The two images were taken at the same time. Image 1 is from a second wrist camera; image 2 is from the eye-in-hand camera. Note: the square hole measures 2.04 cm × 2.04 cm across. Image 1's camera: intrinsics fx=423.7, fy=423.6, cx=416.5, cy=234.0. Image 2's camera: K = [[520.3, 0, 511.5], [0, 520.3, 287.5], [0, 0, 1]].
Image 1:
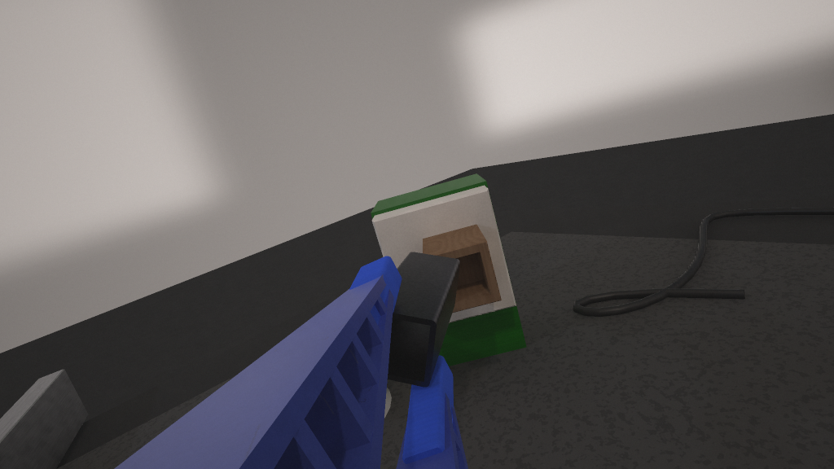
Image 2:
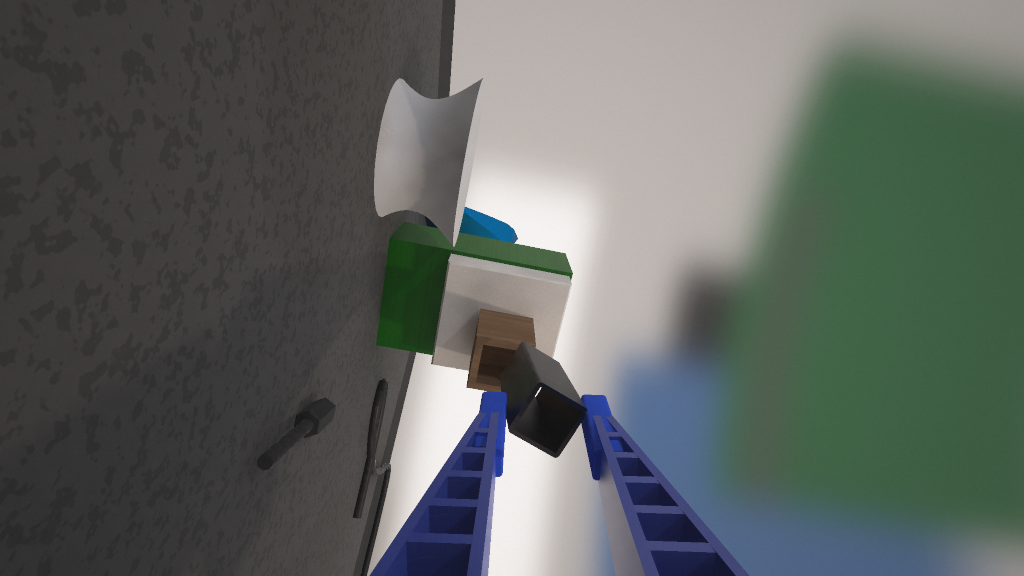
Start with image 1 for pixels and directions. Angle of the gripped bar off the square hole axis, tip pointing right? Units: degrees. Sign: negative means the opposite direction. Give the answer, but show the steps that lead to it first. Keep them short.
Tip at [431, 279]
50 mm back along its center line: [398, 343]
If it were straight, that would be at [436, 342]
The difference has a component of 37.2 px left
At about 3.67 px/mm, that's 37.2 / 3.67 = 10.1 mm
Its back end leans asin(10.1 / 50) = 12° that way, so its tip points right
So: 12

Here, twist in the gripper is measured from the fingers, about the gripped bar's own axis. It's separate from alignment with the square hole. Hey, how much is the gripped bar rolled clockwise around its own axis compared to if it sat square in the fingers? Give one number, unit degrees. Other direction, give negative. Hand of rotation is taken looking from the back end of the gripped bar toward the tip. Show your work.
Across its tip, its midline runs from [406, 275] to [457, 284]
Square in the fingers, that would run from [409, 288] to [455, 271]
So it's rolled about 31° clockwise
So: 31

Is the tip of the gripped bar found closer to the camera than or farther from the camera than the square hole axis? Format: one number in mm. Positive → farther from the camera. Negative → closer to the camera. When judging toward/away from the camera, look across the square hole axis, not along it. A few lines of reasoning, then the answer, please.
Image 1: tip at [431, 279], square hole at [462, 279]
Image 2: tip at [529, 371], square hole at [500, 367]
Let g be the gap along the axis, d the offset away from image 1's camera, and s the offset to the right in image 1
s ≈ -12.4 mm
In image 1 it looks -3.0 mm out along the axis: 0.35 g + 0.93 d + 0.09 s = -3.0
In image 2 it looks 1.3 mm out along the axis: 0.47 g - 0.21 d + 0.85 s = 1.3
Solving: g = 20.8 mm, d = -9.9 mm
So: -9.9

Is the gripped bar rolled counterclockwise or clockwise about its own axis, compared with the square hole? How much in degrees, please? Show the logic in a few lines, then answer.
Across its tip, its midline runs from [406, 275] to [457, 284]
Matched to the square hole, that would run from [407, 284] to [456, 274]
So it's rolled about 21° clockwise
So: clockwise, 21°
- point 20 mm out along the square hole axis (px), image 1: [467, 297]
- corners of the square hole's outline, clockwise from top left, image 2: [483, 344], [526, 352], [517, 389], [475, 382]
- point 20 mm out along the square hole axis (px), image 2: [499, 389]
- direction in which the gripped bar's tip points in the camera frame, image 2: [-0.08, -0.15, 0.99]
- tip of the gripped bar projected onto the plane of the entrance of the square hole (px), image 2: [528, 349]
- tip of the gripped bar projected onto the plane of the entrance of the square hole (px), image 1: [430, 263]

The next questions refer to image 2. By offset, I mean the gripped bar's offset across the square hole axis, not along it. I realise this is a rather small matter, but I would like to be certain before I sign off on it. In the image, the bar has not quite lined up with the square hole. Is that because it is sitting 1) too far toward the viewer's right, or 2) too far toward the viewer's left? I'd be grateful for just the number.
1

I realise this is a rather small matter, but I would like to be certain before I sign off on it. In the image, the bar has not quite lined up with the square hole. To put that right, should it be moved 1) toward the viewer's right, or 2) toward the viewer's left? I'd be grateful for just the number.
2

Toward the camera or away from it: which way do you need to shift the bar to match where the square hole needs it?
Away

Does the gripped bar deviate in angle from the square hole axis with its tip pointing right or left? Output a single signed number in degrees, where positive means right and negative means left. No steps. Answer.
-5
